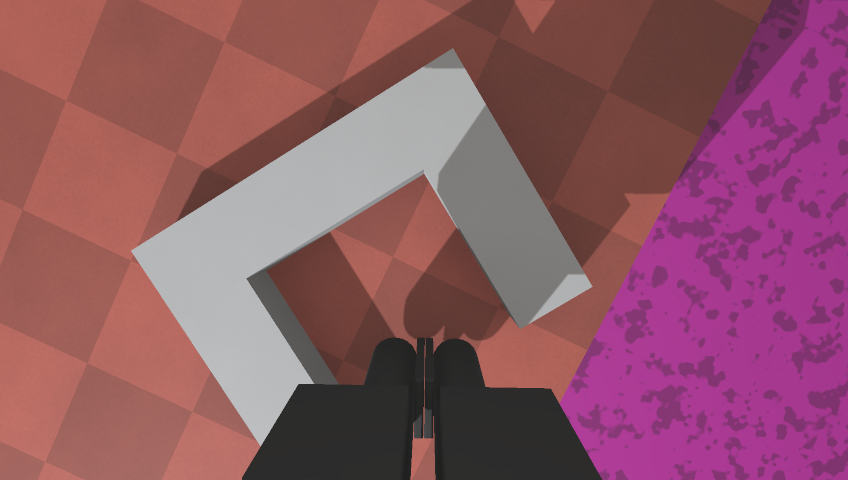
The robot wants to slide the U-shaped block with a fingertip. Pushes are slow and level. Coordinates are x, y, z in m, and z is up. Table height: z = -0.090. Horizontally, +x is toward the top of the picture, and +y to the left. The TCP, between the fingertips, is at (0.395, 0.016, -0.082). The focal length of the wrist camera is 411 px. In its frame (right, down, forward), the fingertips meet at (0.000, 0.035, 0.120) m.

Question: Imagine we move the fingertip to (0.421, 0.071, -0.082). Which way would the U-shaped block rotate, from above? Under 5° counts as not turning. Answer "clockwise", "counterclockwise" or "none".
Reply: clockwise
